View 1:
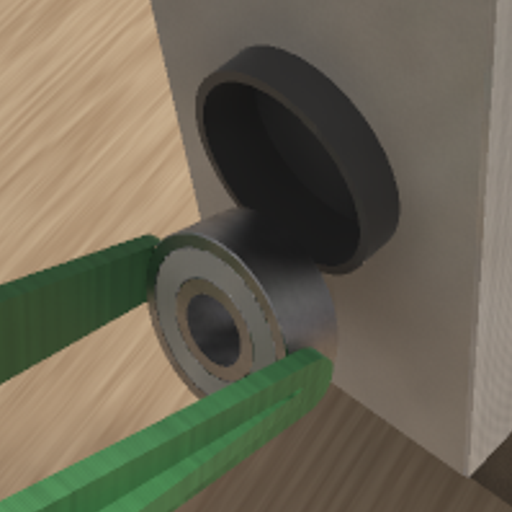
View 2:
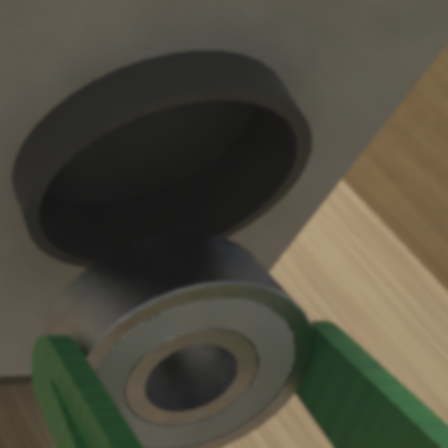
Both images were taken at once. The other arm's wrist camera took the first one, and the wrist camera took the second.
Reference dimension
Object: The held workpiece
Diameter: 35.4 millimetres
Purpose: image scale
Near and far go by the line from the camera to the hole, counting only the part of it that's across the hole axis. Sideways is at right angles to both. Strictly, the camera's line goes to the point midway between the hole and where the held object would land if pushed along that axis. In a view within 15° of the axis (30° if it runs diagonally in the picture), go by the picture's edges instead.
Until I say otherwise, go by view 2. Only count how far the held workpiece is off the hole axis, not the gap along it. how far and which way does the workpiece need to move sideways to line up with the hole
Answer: 9.0 mm right
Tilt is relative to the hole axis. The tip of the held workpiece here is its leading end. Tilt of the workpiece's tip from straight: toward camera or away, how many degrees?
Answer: Away, 16°
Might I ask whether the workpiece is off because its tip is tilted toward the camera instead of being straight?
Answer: No
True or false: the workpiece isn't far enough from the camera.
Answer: False
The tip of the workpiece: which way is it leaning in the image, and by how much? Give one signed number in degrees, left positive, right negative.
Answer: 9°
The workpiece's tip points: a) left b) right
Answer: a
